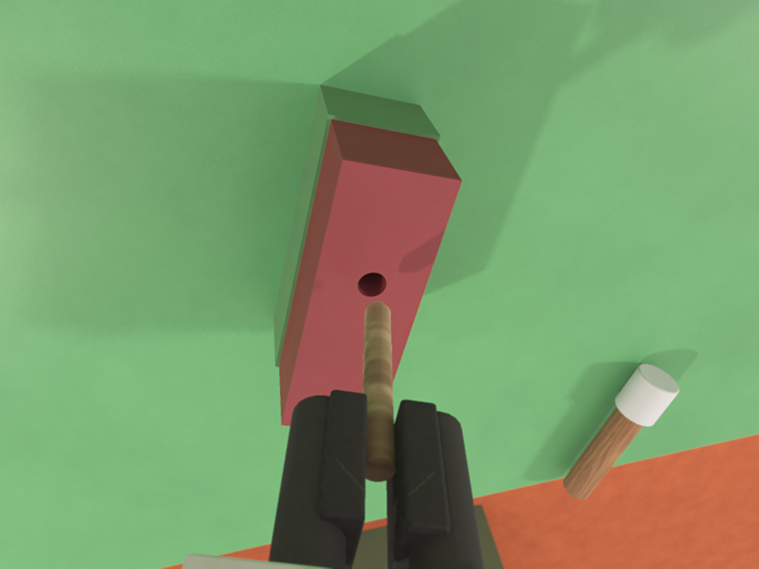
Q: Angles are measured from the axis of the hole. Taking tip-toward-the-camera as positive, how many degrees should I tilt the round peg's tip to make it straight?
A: 4 degrees
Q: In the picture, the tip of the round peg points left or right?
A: right
